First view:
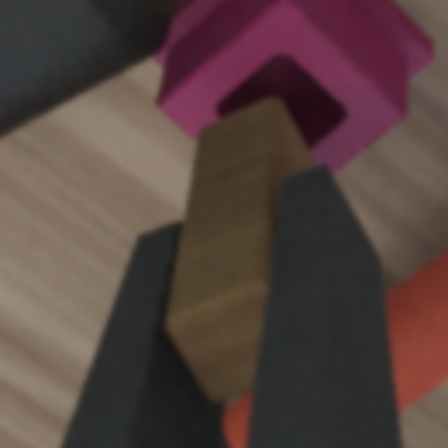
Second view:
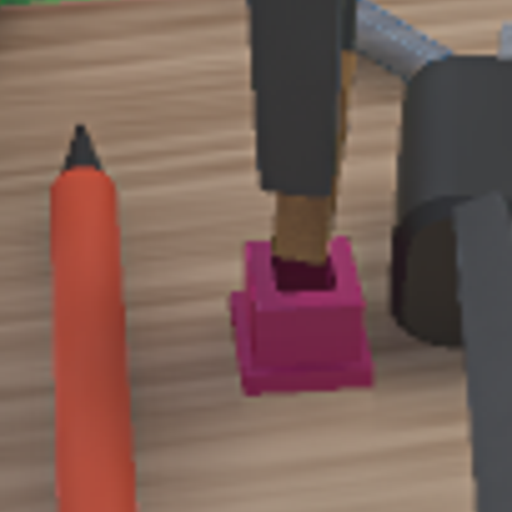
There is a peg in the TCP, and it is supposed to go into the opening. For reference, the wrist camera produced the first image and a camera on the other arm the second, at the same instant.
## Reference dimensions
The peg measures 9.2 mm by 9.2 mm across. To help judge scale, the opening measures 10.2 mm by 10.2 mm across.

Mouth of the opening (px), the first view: (281, 112)
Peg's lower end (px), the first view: (257, 150)
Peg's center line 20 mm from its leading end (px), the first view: (247, 247)
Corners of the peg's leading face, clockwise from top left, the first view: (194, 131), (277, 93), (319, 170), (237, 206)
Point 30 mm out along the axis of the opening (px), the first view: (263, 279)
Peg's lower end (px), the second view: (301, 241)
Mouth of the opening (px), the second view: (303, 271)
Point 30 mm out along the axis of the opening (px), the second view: (311, 124)
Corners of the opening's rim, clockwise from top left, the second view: (269, 253), (329, 250), (338, 290), (277, 293)
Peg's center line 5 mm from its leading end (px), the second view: (304, 219)
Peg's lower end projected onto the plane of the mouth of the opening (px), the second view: (300, 259)
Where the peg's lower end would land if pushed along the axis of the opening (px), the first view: (259, 131)
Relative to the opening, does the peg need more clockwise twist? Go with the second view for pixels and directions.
No.
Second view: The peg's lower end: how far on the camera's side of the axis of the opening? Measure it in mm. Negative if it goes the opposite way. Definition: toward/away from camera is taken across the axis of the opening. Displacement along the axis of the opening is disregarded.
-3.1
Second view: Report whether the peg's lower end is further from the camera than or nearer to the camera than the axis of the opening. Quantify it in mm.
3.1 mm further
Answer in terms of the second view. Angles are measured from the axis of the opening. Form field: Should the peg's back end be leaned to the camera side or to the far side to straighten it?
The back end should be leaned 3.5° to the far side.
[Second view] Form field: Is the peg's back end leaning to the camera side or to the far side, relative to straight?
The back end leans 3.5° to the camera side.
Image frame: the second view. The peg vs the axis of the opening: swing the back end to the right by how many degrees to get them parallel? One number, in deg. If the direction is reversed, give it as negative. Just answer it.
-3.1
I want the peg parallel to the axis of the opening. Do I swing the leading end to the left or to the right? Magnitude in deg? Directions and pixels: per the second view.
3.1 degrees right
